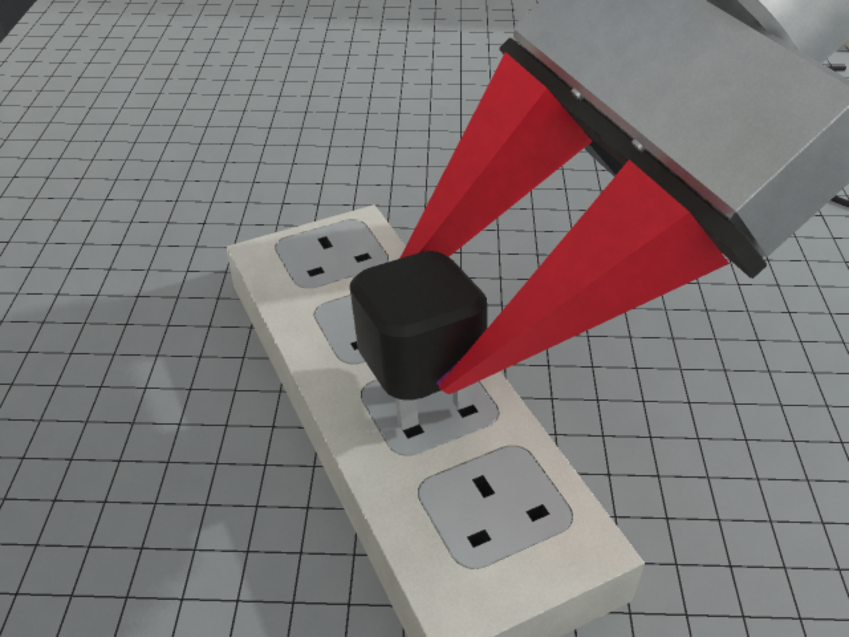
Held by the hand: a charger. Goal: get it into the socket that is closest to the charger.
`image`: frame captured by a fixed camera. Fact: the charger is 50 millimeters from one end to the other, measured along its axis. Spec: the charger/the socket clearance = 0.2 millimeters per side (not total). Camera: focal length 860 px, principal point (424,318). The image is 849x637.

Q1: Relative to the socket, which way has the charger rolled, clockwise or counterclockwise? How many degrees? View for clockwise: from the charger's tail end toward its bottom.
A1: clockwise, 1 degree
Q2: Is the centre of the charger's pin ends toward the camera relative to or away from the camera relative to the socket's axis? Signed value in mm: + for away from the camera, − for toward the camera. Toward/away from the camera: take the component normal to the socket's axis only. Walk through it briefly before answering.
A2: Bottom at (425,398), socket at (429,402)
Gap along the axis ≈ 2.9 mm
Pushed straight in, it lands at (425,404)
Its miss has a component of 1.3 px toward the camera
Scale that way ≈ 2.06 px/mm
Offset = 1.3 / 2.06 = 0.6 mm
=> -0.6
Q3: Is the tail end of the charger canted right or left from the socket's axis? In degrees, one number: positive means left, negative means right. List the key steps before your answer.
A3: Bottom at (425,398)
50 mm back along its center line: (416,287)
If it were straight, that would be at (425,297)
The difference has a component of 9.5 px left
At about 3.04 px/mm, that's 9.5 / 3.04 = 3.1 mm
Its tail end leans asin(3.1 / 50) = 4° that way, so its bottom points right
=> 4
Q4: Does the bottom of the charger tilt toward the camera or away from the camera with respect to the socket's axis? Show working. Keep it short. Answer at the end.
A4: If it were straight, the charger would be seen about 41° from end-on
It's seen about 48° from end-on
Its tail end leans 48 - 41 = 7° away from the camera, so its bottom points toward the camera
=> toward
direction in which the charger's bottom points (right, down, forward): [0.06, 0.80, 0.60]
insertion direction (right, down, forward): [0.00, 0.73, 0.69]
